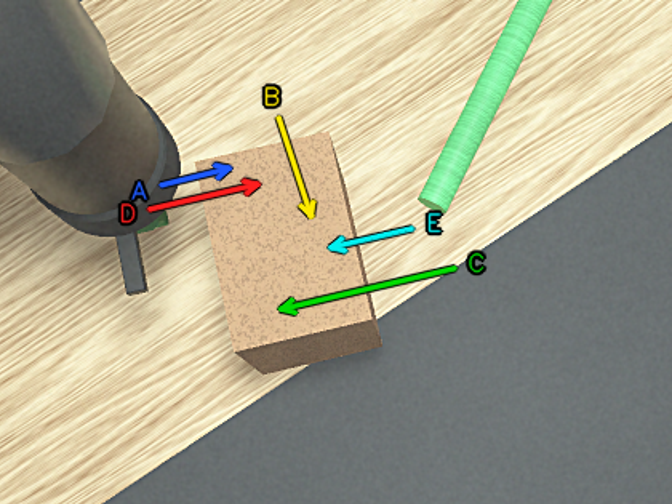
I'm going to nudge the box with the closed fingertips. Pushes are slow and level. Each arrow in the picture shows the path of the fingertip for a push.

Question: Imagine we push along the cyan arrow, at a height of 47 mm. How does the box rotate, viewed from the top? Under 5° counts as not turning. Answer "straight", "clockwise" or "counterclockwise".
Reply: straight

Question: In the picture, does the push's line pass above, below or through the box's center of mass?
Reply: Through it

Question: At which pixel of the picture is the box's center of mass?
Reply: (294, 259)

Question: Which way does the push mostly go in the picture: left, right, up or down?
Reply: left

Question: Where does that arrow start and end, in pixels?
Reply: From (411, 228) to (331, 247)
